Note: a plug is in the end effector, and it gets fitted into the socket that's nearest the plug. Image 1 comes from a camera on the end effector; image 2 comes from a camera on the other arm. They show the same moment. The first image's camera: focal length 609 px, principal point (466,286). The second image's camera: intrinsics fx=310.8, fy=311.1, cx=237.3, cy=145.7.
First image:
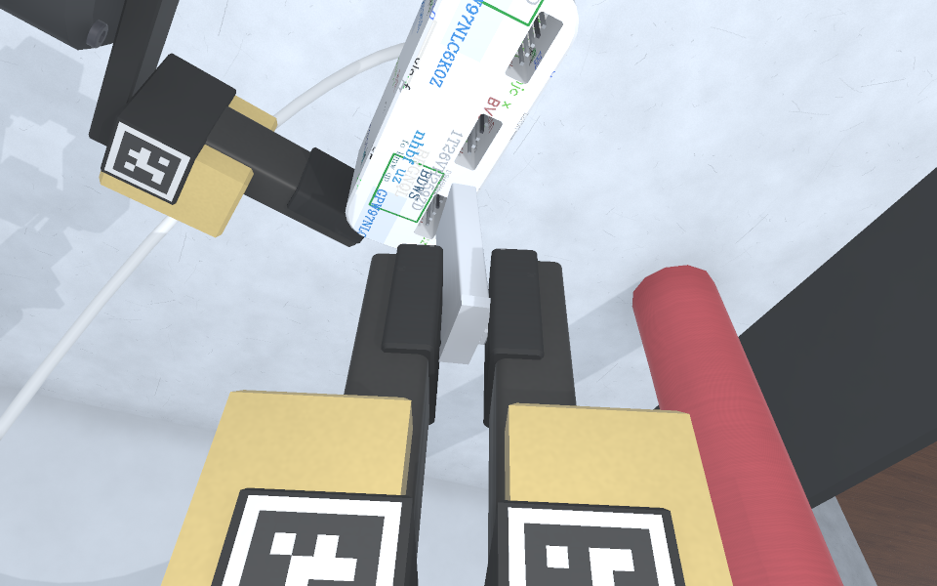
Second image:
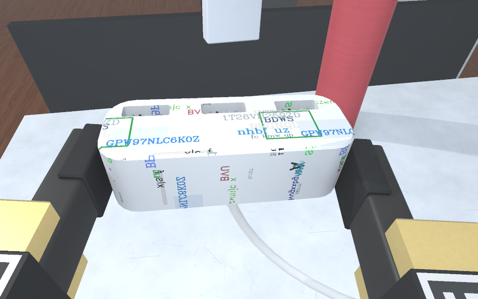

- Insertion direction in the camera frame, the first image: [0.01, -0.73, 0.68]
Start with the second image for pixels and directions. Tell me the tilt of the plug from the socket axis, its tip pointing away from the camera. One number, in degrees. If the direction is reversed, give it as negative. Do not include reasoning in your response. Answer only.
-5
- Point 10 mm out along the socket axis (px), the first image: (477,171)
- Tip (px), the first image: (455,210)
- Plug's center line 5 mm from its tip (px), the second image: (231,17)
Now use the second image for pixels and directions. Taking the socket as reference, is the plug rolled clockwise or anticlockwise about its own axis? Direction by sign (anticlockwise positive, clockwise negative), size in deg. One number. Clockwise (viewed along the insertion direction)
11
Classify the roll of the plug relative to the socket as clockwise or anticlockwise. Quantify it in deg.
11° anticlockwise
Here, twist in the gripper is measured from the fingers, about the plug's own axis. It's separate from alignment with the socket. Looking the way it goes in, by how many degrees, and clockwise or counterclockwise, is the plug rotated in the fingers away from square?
It's rotated 13° clockwise away from square.
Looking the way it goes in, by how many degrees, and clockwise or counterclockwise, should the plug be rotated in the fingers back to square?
It should be rotated 13° counterclockwise back to square.
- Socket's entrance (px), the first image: (477,143)
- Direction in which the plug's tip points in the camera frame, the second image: [-0.04, 0.78, 0.62]
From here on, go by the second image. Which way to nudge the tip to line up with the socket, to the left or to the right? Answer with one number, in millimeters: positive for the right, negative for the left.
-1.4
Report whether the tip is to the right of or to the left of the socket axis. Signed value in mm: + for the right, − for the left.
1.4
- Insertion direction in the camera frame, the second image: [-0.05, 0.73, 0.68]
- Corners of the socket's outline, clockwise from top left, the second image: (200,103), (244,102), (247,112), (201,113)
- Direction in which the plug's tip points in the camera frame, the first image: [-0.07, -0.75, 0.66]
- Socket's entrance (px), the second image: (223,107)
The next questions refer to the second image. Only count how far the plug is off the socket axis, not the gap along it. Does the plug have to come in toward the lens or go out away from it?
out
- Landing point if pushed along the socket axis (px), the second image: (228,116)
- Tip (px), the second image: (231,39)
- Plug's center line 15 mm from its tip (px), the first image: (460,270)
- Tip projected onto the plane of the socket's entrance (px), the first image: (457,138)
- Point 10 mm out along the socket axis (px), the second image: (224,78)
